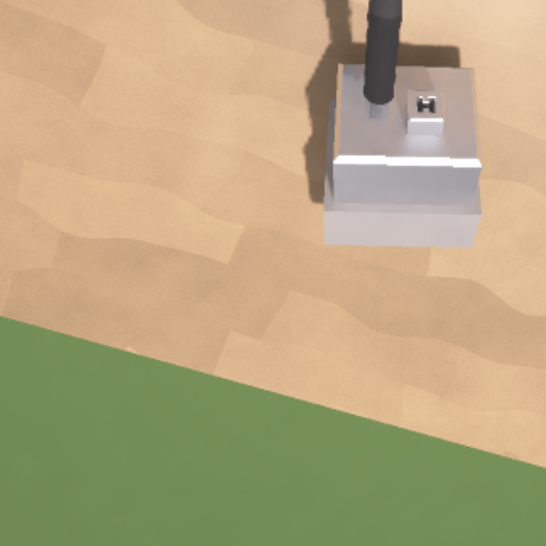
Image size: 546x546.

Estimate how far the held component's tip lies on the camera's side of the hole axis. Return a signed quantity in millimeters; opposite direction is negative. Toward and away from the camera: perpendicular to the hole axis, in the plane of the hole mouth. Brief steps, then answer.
Tip at (376, 116), hole at (426, 104)
Gap along the axis ≈ 3.6 mm
Pushed straight in, it lands at (376, 123)
Its miss has a component of 24.5 px closer to the camera
Scale that way ≈ 2.95 px/mm
Offset = 24.5 / 2.95 = 8.3 mm
Answer: 8.3

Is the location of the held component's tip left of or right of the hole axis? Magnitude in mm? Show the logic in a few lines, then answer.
Tip at (376, 116), hole at (426, 104)
Gap along the axis ≈ 3.6 mm
Pushed straight in, it lands at (376, 123)
Its miss has a component of 47.5 px left
Scale that way ≈ 3.58 px/mm
Offset = 47.5 / 3.58 = 13.3 mm
Answer: left, 13.3 mm
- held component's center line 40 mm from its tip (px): (384, 20)
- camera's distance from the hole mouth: 22.5 cm
